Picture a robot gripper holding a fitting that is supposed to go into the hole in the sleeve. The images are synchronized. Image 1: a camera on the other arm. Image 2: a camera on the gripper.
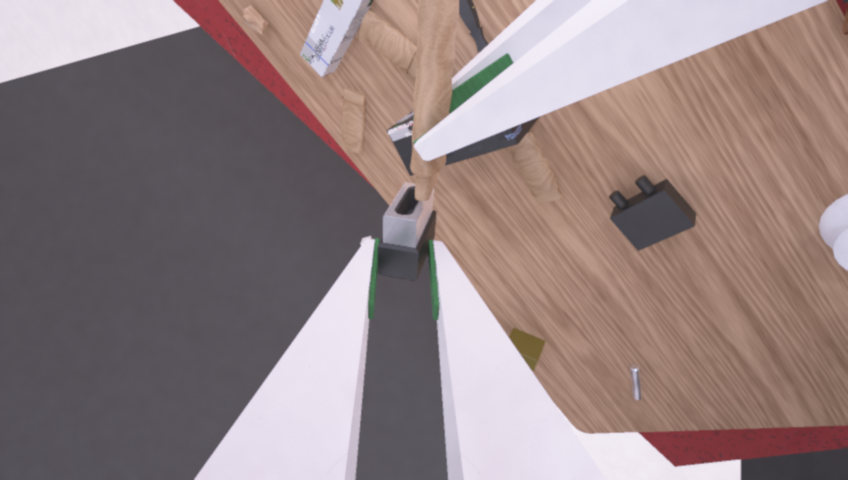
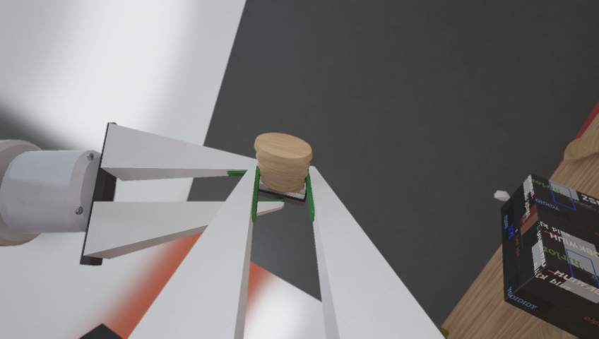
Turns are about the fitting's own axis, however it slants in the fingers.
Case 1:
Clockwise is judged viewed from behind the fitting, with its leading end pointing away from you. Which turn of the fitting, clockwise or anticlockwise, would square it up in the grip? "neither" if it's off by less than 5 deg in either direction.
anticlockwise
